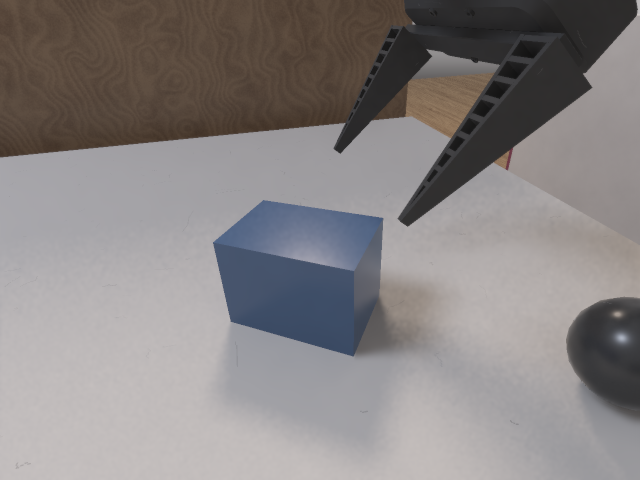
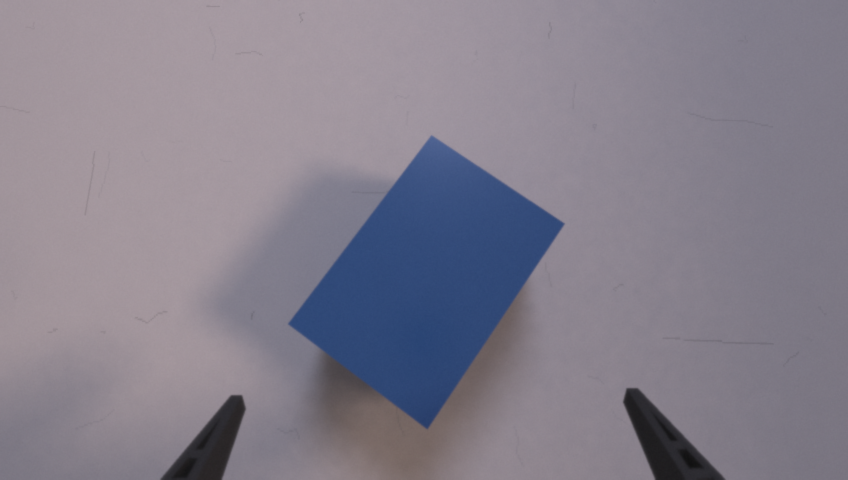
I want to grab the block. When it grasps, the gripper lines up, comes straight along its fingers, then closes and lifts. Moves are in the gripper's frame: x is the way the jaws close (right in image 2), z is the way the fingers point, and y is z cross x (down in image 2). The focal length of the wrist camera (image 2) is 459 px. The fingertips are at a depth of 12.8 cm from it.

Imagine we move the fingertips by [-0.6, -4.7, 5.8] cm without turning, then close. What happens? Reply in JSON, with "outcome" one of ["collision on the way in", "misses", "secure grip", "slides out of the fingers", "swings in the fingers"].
{"outcome": "misses"}

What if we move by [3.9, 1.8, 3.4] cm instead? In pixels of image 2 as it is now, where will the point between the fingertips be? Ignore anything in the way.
[538, 359]

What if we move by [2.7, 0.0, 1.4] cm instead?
[522, 360]
